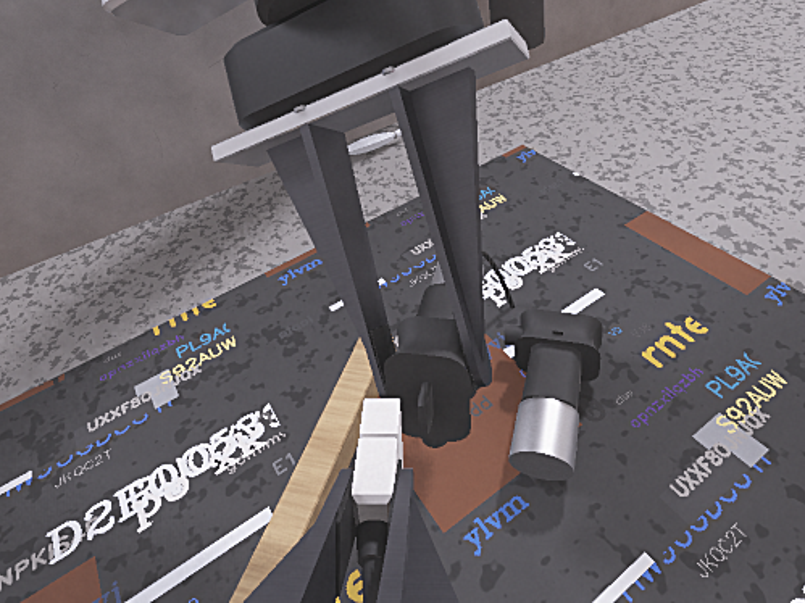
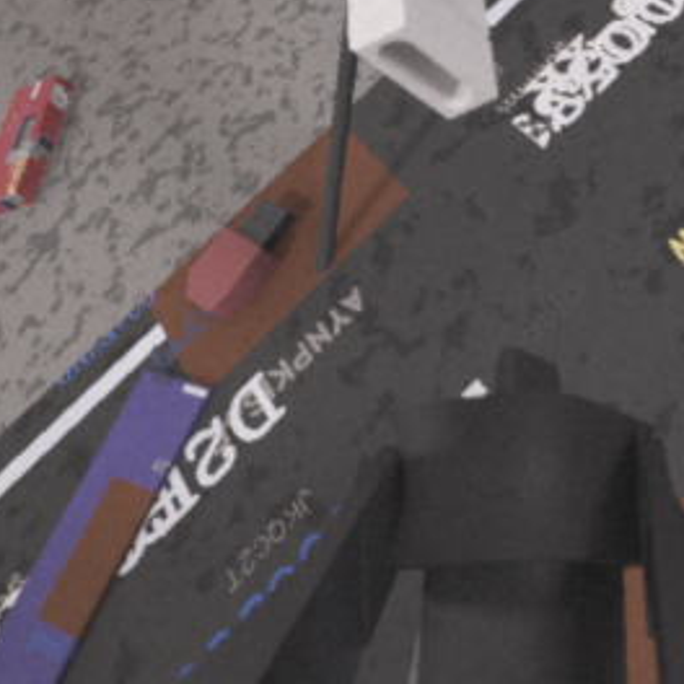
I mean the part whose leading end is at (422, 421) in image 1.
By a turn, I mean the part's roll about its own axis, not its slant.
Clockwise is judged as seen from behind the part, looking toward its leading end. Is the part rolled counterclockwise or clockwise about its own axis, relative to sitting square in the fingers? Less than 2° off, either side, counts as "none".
Counterclockwise

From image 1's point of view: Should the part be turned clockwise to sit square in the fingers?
No

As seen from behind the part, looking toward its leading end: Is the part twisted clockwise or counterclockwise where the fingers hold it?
Counterclockwise

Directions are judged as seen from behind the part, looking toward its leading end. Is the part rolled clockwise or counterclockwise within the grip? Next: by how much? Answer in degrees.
Counterclockwise, 23°
